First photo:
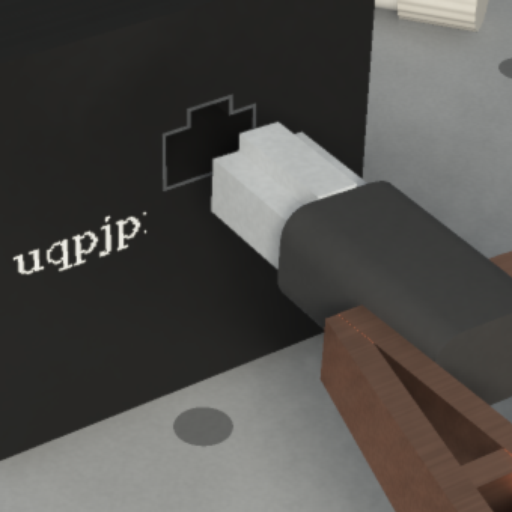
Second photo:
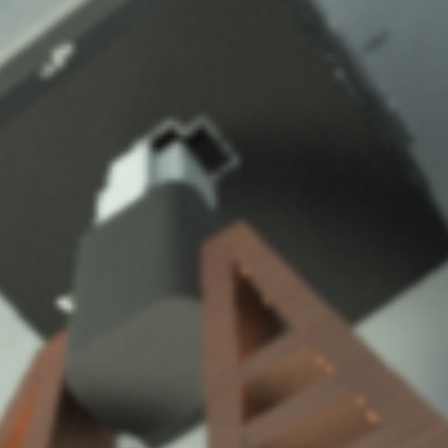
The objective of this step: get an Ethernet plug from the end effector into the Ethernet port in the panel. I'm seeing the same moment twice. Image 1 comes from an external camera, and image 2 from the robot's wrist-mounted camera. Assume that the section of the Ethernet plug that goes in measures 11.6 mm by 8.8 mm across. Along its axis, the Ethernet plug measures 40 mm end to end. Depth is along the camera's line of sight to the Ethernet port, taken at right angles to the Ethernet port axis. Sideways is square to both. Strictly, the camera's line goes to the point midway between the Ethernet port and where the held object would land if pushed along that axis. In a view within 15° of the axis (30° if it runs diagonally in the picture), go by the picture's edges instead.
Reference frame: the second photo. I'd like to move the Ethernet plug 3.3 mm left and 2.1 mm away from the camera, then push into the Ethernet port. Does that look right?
Not yet. That move goes the wrong way. Move the Ethernet plug 3.3 mm right and 2.1 mm away from the camera. Then guide it straight in.
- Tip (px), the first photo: x=255, y=170
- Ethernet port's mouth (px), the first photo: x=209, y=147
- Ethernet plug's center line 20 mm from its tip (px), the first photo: x=362, y=259
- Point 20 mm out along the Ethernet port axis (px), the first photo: x=308, y=230
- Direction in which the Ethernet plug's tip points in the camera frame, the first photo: [-0.54, -0.55, 0.64]
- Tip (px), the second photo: x=156, y=188
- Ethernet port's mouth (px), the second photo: x=182, y=167
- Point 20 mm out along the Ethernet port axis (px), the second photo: x=185, y=232
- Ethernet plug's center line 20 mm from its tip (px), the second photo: x=155, y=263
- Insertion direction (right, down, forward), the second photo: [0.00, -0.19, 0.98]
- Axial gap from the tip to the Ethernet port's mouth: 11.6 mm
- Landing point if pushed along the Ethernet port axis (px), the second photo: x=156, y=153
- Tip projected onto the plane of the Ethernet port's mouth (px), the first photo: x=199, y=123
